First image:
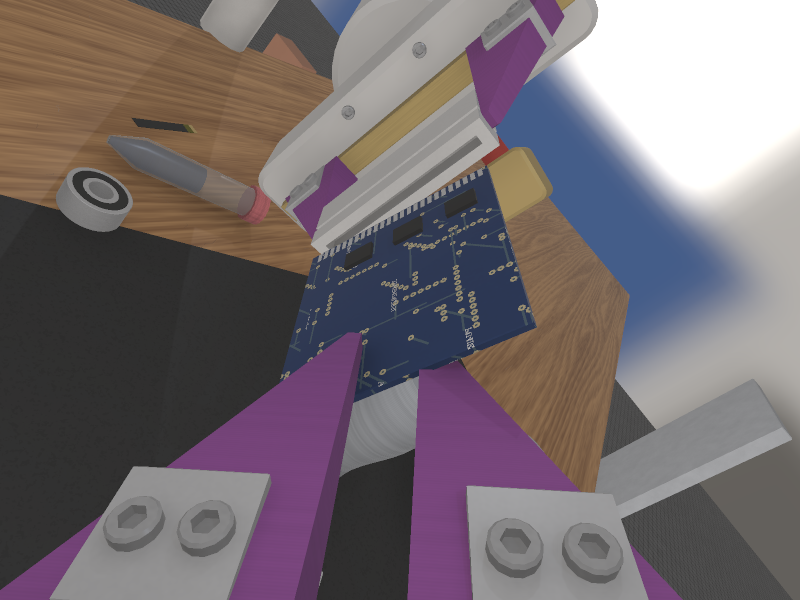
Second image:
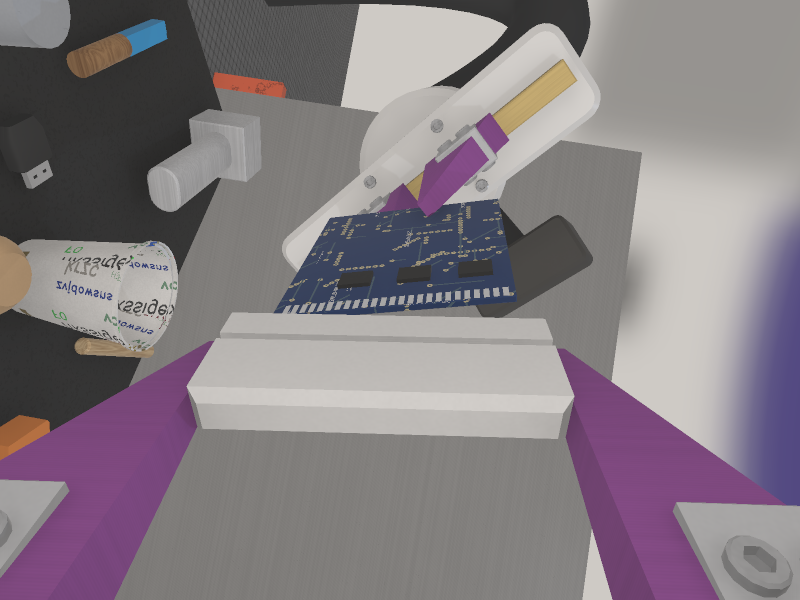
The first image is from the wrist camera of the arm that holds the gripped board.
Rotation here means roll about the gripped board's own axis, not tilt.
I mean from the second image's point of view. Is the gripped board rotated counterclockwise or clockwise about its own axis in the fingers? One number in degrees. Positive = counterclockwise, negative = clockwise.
-31
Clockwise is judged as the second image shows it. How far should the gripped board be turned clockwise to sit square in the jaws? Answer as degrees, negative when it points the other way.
-31
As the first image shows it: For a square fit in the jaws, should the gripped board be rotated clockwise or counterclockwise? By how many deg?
31° clockwise
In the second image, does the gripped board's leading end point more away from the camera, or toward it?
Toward
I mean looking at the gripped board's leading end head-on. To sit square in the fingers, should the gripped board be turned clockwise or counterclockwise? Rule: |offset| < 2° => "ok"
Counterclockwise
